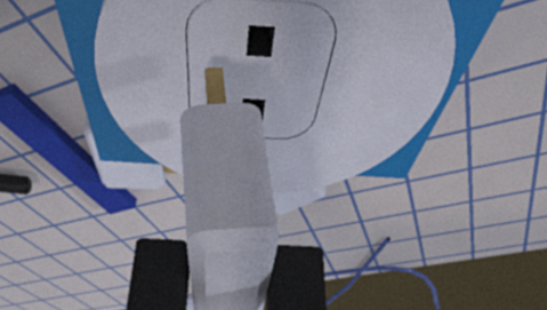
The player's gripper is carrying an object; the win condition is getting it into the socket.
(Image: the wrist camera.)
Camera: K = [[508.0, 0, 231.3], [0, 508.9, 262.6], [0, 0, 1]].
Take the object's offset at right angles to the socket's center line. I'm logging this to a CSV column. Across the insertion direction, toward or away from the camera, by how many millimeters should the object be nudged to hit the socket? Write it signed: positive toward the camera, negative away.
4
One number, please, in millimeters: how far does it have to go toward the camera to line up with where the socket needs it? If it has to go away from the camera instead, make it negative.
+4 mm
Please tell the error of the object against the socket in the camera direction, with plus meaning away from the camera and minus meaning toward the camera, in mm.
+4 mm
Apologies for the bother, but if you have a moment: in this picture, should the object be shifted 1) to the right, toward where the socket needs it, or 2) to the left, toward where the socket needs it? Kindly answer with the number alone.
1
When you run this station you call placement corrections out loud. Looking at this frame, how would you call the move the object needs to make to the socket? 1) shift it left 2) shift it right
2
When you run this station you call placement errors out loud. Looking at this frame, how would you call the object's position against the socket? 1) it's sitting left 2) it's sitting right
1
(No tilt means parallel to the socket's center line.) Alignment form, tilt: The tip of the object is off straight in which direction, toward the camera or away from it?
The tip is off straight by 1.5° toward the camera.
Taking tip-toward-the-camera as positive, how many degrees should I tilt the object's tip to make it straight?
-1.5 degrees
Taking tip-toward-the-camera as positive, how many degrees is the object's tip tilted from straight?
1.5 degrees
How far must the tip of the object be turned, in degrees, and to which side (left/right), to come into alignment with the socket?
7.5 degrees, right
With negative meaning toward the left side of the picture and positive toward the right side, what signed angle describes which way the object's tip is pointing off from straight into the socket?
-7.5°
